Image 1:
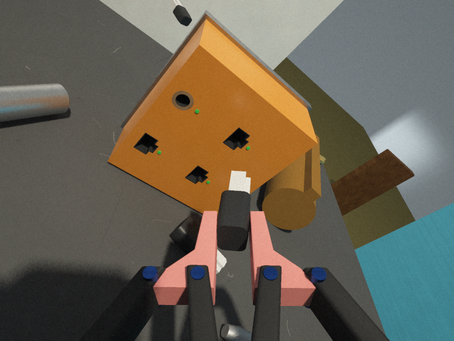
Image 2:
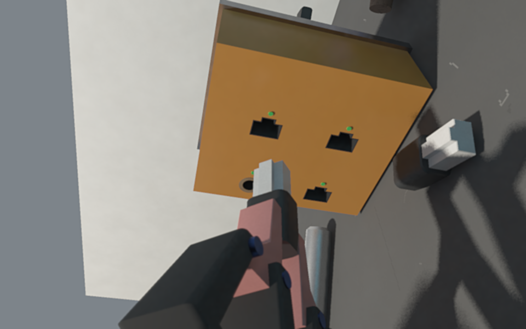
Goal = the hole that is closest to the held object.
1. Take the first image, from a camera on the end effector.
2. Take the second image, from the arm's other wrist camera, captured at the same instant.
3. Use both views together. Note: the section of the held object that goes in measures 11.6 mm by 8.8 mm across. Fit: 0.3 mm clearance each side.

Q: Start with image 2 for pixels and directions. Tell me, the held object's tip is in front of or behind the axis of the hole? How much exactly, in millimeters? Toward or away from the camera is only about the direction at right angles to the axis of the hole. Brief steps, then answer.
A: Image 2: tip at (272, 169), hole at (265, 129)
Image 1: tip at (238, 180), hole at (236, 139)
Let g be the gap along the axis, d the offset away from image 2's camera, and s the offset to the right in image 2
s ≈ 1.9 mm
In image 2 it looks 14.8 mm out along the axis: 0.59 g + 0.8 d - 0.01 s = 14.8
In image 1 it looks 19.0 mm out along the axis: 0.6 g - 0.34 d + 0.72 s = 19.0
Solving: g = 28.1 mm, d = -2.2 mm
=> 2.2 mm in front

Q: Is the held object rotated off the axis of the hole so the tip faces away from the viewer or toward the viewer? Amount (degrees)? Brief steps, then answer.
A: If it were straight, the held object would be seen about 42° from end-on
It's seen about 48° from end-on
Its rear end leans 48 - 42 = 6° away from the viewer, so its tip points toward the viewer
=> 6° toward

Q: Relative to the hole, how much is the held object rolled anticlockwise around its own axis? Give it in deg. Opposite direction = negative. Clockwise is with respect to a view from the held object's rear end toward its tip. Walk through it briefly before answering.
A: Across its tip, its midline runs from (258, 174) to (286, 165)
Matched to the hole, that would run from (256, 167) to (287, 172)
So it's rolled about 41° anticlockwise
=> 41

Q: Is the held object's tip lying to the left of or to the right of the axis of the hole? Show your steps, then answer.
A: Tip at (272, 169), hole at (265, 129)
Gap along the axis ≈ 28.2 mm
Pushed straight in, it lands at (270, 125)
Its miss has a component of 4.4 px to the right
Scale that way ≈ 2.34 px/mm
Offset = 4.4 / 2.34 = 1.9 mm
=> right

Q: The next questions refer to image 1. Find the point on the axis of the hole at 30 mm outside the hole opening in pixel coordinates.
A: (235, 179)

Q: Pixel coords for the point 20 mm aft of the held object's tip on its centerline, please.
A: (234, 211)

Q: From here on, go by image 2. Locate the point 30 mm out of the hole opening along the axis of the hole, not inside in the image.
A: (267, 178)

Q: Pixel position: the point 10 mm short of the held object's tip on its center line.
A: (272, 191)

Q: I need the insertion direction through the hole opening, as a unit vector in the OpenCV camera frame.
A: [-0.02, -0.66, 0.75]

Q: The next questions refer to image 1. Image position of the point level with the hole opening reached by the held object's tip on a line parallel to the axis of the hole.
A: (238, 143)

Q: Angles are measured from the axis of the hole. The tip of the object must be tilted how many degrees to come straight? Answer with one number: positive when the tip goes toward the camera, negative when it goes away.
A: +4°

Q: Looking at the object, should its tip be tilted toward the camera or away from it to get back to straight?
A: toward
